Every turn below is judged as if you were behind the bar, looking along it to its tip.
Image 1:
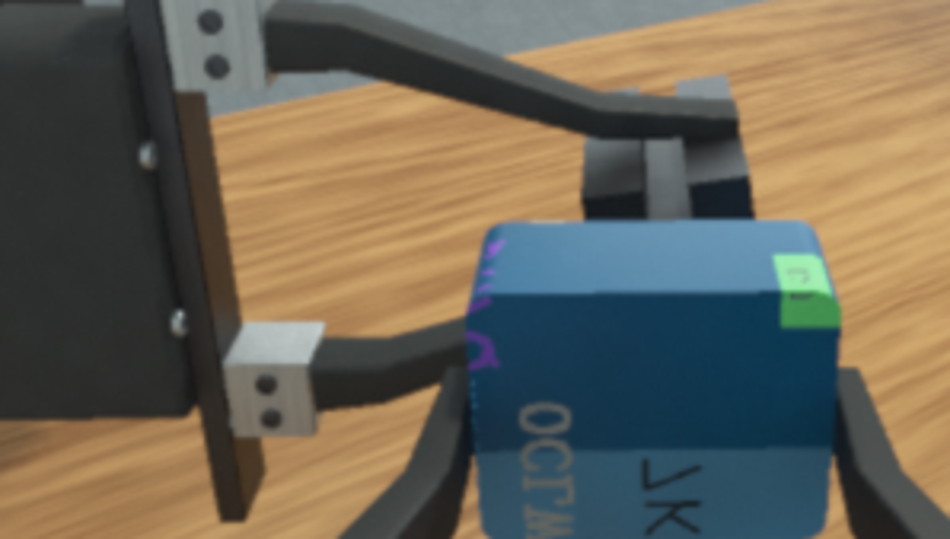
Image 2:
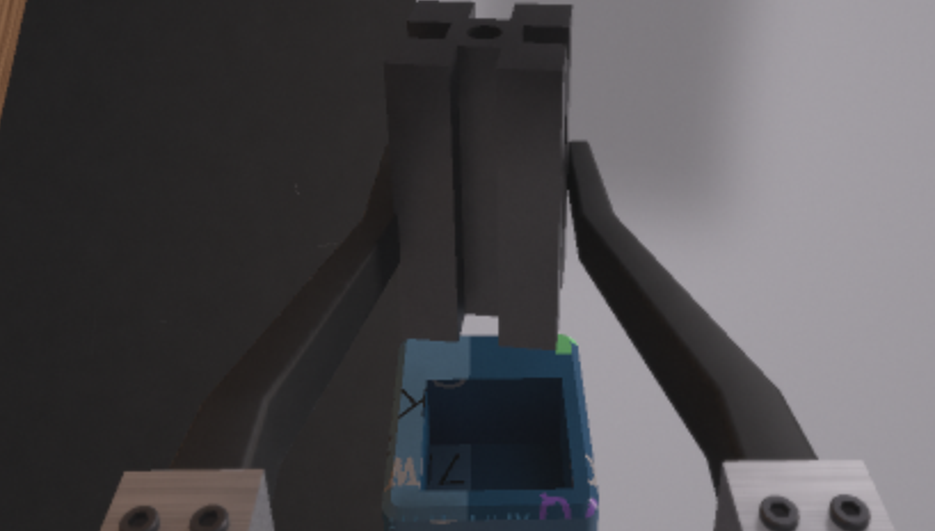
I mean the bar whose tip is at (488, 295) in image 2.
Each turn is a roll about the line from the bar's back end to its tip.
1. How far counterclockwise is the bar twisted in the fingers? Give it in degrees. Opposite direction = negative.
-8

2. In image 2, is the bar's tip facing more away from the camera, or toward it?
Away
